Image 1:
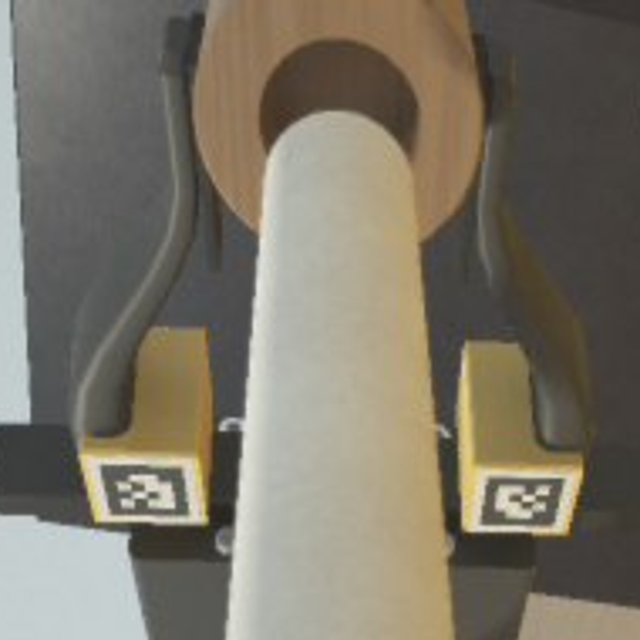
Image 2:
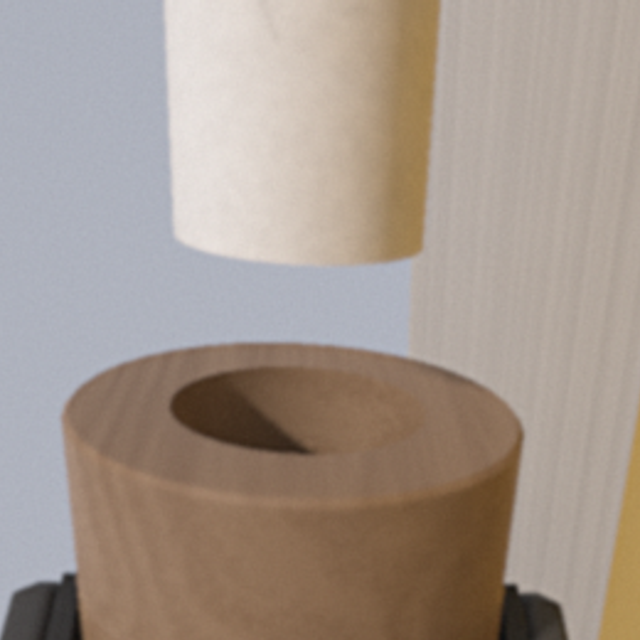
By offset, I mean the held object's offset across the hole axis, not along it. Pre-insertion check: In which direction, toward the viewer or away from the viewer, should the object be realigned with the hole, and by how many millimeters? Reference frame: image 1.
Toward the viewer, 1.7 mm
